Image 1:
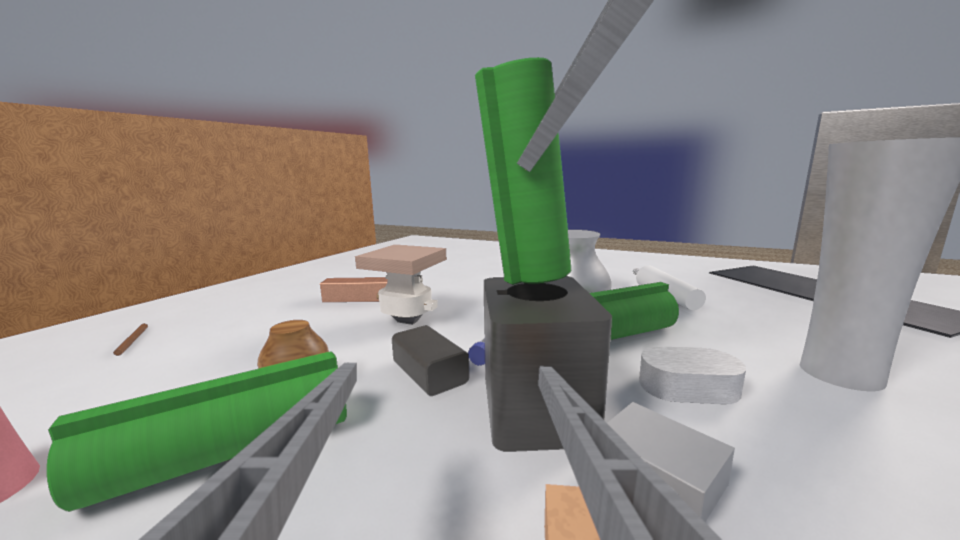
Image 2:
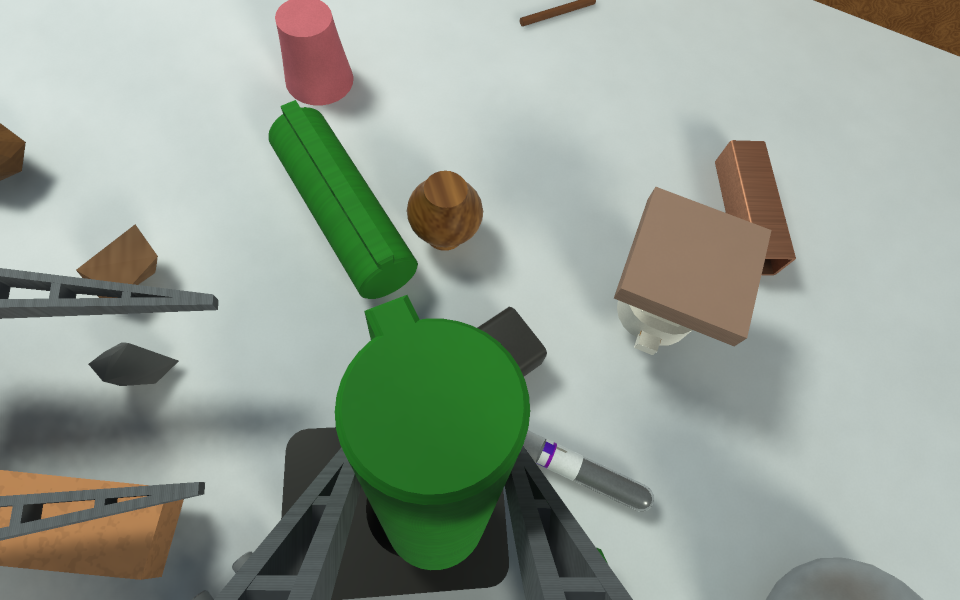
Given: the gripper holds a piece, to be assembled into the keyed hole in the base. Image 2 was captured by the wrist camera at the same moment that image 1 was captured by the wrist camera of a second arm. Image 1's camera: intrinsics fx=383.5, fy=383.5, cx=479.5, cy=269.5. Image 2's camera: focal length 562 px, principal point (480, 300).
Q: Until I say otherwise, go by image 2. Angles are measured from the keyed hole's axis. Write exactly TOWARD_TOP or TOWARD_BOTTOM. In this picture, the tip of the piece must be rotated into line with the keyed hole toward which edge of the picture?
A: TOWARD_TOP
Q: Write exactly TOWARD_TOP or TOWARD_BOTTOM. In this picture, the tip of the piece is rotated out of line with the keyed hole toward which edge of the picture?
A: TOWARD_BOTTOM
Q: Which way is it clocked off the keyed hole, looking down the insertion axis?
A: Counterclockwise
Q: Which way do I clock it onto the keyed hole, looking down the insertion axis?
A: Clockwise
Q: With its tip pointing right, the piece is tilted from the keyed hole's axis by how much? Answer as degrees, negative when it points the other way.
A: 0
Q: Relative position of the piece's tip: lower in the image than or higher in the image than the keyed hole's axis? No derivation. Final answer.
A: lower
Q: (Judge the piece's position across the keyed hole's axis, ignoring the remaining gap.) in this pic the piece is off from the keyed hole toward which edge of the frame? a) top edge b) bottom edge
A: b
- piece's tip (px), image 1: (542, 274)
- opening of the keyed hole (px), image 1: (536, 291)
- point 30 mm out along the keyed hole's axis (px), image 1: (537, 233)
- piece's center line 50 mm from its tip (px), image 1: (530, 177)
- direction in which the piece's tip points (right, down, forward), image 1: [0.15, 0.96, 0.25]
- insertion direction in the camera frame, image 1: [0.02, 0.97, 0.25]
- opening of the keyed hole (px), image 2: (415, 505)
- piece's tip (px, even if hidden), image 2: (435, 515)
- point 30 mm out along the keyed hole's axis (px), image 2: (411, 499)
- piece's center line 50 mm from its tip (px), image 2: (434, 476)
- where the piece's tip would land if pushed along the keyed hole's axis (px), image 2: (435, 516)
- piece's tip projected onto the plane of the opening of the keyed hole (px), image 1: (541, 287)
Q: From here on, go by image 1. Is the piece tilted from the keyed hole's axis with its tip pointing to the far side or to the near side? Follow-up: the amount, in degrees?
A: far side, 1°
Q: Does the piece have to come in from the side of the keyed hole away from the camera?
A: Yes
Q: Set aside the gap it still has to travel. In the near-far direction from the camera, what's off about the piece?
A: It's too far from the camera.
